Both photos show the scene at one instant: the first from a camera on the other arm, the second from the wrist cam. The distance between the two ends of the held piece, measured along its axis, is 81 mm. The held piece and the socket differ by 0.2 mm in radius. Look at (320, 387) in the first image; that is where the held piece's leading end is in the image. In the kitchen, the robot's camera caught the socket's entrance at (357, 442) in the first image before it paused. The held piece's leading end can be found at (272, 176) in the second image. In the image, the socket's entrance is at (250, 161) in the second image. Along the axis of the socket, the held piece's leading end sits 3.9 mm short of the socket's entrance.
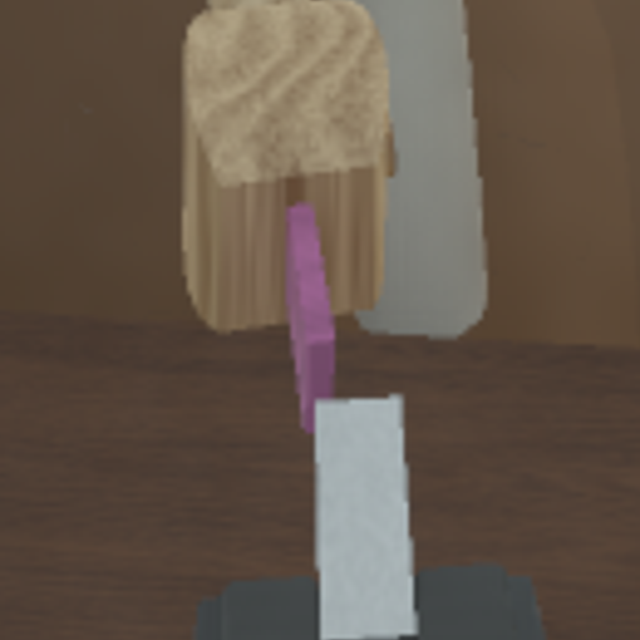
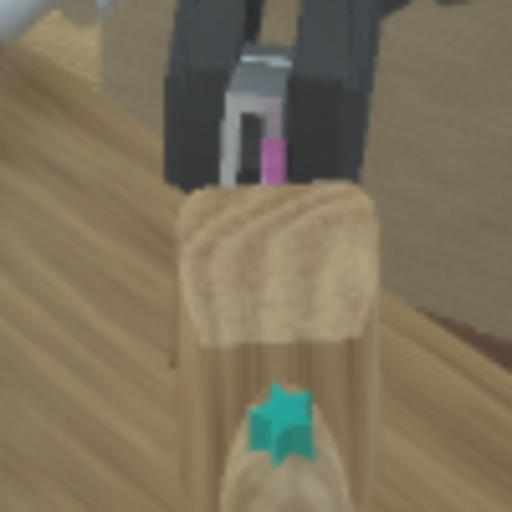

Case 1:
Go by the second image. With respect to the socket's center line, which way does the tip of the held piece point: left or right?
Left

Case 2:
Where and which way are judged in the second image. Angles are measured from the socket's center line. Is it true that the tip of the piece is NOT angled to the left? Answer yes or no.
no

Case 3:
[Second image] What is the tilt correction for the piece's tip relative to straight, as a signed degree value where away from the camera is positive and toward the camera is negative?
+14°

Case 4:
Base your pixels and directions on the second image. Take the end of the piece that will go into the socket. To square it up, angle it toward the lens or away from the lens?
Away from the lens

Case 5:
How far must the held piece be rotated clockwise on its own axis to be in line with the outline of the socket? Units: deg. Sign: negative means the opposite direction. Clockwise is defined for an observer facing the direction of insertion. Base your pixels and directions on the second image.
4

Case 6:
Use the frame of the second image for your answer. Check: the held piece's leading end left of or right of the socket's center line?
Right
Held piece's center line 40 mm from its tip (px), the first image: (264, 25)
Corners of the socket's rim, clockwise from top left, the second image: (241, 114), (264, 116), (259, 210), (235, 208)
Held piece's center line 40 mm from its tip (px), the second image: (283, 484)
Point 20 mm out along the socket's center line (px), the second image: (230, 228)
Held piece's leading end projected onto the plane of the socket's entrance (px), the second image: (275, 164)
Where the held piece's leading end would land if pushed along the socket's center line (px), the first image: (321, 445)
